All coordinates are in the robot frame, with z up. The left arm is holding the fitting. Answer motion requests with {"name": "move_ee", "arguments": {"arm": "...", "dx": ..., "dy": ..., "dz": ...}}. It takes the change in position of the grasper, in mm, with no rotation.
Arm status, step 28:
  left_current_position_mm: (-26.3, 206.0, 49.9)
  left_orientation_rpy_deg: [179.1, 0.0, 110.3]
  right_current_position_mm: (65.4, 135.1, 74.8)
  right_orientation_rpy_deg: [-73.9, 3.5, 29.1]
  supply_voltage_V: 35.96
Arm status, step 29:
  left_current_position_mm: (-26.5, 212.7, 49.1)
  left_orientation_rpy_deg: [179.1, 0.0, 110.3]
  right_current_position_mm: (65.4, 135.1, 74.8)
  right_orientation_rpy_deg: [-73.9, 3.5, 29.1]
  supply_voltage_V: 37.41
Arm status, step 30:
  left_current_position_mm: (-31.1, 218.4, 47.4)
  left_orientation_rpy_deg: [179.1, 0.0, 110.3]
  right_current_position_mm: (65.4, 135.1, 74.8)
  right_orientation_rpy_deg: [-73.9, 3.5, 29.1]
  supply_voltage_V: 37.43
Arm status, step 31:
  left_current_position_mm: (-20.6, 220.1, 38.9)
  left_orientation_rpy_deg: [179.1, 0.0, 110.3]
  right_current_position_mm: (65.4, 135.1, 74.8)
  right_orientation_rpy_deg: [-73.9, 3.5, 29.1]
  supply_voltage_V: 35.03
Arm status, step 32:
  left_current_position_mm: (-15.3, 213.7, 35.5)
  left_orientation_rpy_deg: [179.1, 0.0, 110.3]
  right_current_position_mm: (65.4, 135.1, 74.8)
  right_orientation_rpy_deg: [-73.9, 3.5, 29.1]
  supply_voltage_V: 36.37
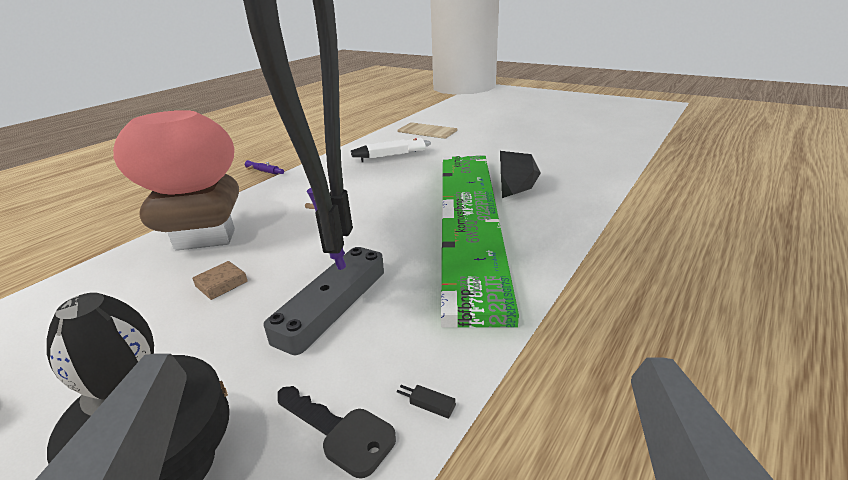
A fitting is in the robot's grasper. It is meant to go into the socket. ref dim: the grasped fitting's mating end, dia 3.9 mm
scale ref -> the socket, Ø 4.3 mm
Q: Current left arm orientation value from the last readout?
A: [179.1, 0.0, 110.3]
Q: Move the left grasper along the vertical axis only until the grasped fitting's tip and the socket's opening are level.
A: {"name": "move_ee", "arguments": {"arm": "left", "dx": 0.0, "dy": 0.0, "dz": -11.5}}
